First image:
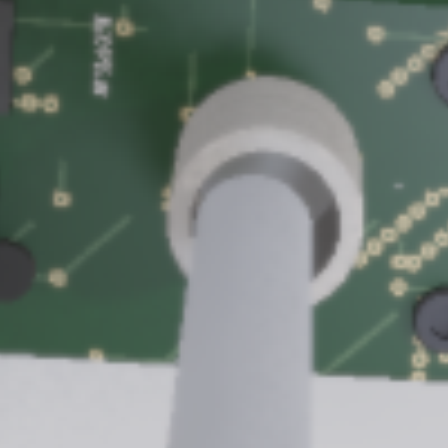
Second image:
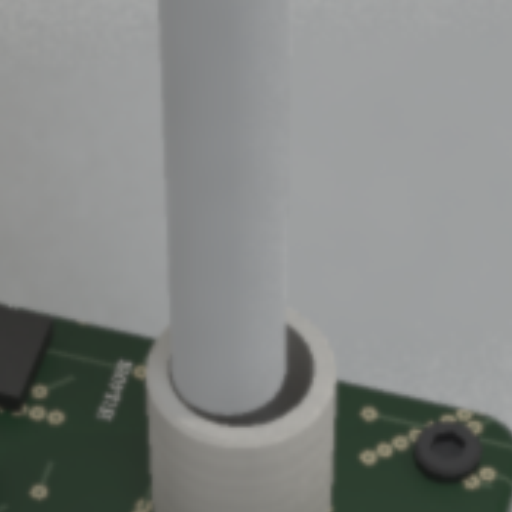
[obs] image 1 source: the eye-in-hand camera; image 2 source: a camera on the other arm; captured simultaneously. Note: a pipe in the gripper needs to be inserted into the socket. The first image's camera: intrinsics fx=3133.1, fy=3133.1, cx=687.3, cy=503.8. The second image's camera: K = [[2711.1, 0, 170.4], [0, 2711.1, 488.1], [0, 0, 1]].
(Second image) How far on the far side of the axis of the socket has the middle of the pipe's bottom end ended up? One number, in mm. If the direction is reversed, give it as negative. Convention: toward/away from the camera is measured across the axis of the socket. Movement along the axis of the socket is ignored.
-0.2
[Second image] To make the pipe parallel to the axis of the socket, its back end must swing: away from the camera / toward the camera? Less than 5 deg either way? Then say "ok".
ok
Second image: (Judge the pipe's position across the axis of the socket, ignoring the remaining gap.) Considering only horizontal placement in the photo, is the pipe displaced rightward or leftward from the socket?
It's displaced leftward.
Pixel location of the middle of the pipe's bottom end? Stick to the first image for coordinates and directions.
[253, 230]
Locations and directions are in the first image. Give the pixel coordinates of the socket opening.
[265, 224]
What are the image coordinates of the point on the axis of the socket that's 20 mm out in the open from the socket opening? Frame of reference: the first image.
[261, 307]
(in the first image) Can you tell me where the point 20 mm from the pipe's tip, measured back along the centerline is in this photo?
[248, 314]
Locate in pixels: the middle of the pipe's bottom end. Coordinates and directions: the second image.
[228, 369]
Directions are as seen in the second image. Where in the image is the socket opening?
[241, 368]
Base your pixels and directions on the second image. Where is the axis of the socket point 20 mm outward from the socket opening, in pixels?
[240, 180]
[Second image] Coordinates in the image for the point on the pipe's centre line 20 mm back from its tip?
[226, 181]
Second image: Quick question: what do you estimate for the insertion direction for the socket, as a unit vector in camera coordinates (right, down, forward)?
[0.02, 0.57, 0.82]
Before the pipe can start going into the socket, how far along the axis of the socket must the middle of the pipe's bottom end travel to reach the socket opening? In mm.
0.2 mm
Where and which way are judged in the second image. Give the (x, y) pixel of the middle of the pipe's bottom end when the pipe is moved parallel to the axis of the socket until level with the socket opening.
[228, 370]
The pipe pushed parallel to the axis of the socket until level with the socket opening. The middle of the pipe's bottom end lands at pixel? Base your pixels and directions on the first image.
[253, 230]
